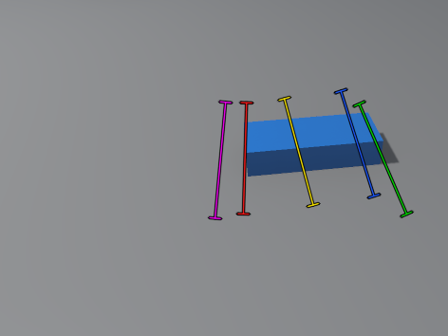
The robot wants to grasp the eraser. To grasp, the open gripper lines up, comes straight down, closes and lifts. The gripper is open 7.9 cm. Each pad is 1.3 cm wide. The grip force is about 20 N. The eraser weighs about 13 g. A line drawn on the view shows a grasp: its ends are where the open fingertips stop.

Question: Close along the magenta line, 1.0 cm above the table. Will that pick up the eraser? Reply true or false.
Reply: false
